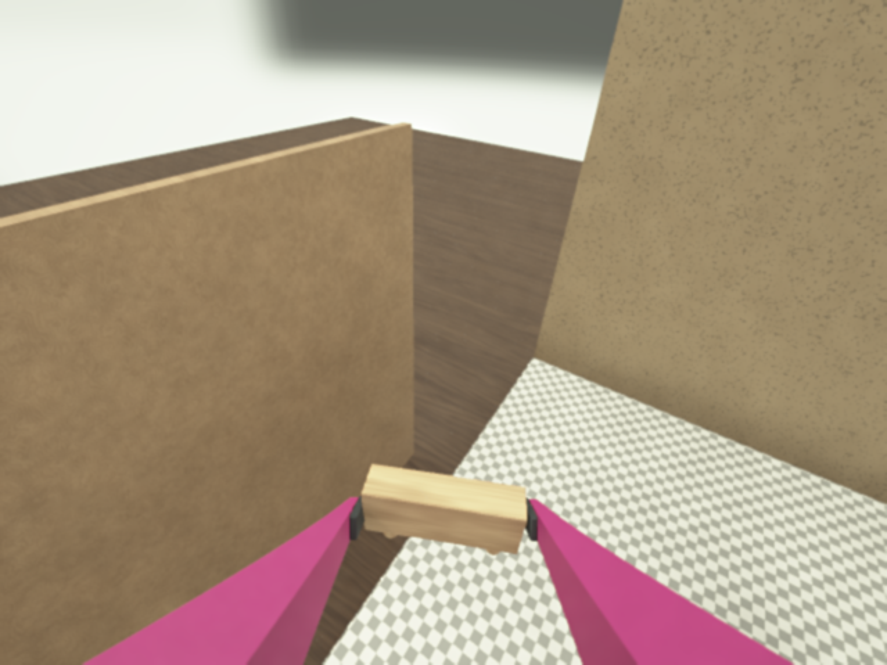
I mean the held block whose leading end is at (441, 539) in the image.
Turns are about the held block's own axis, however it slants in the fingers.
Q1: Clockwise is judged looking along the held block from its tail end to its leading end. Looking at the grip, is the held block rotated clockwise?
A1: yes
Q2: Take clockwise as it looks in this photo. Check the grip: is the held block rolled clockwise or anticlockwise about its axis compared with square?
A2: clockwise
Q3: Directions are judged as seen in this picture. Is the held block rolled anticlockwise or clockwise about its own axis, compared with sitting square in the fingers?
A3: clockwise
